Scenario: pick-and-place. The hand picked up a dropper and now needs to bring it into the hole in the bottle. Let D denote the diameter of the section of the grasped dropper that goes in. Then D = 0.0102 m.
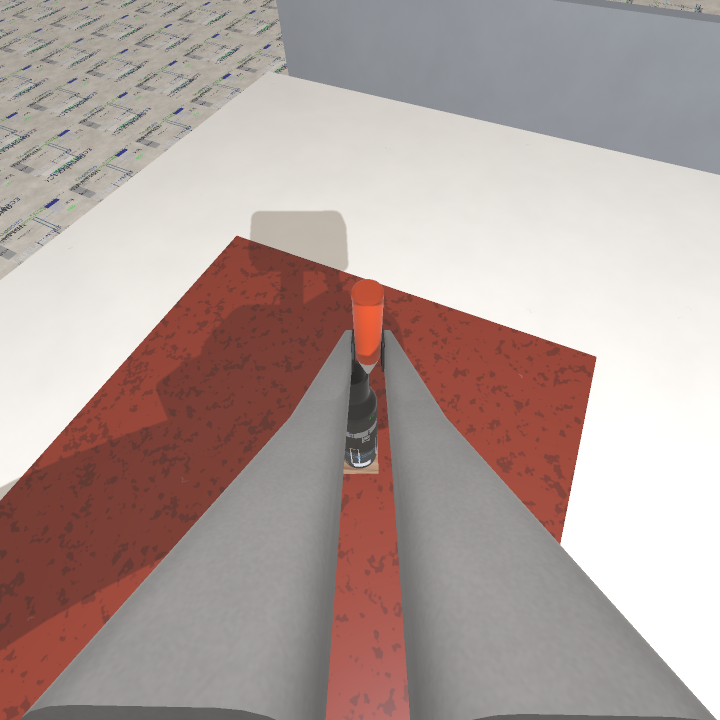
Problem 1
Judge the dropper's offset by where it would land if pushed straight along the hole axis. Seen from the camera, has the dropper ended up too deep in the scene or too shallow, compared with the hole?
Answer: Too shallow
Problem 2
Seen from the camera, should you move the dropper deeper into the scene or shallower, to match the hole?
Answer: Deeper
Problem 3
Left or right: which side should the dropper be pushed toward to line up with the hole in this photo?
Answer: left
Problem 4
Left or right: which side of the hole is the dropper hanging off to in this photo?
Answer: right
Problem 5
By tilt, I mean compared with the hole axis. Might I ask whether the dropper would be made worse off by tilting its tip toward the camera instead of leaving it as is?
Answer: No
